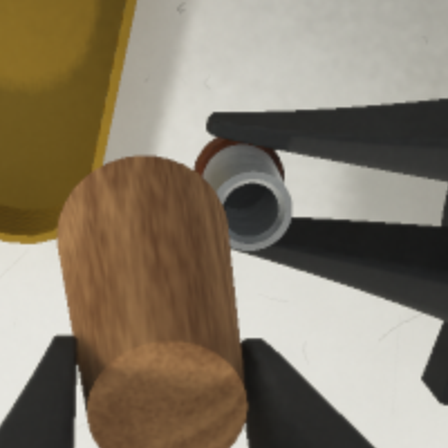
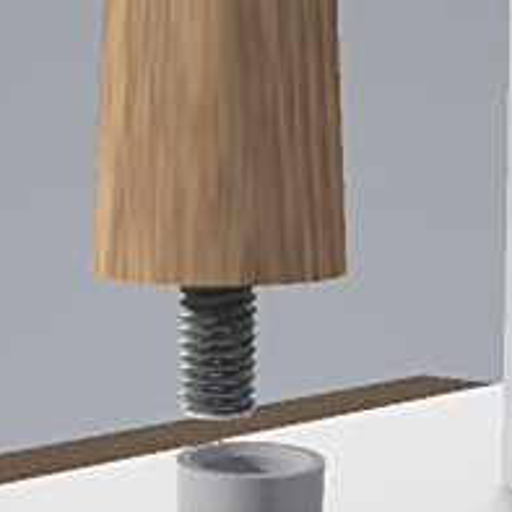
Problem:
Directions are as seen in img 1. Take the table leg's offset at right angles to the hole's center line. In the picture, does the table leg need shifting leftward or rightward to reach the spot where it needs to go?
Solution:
It needs shifting rightward.

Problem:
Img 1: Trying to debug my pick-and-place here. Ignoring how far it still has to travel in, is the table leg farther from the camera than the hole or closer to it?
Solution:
Closer

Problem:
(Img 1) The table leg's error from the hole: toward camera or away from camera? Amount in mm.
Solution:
Toward camera, 7.2 mm.
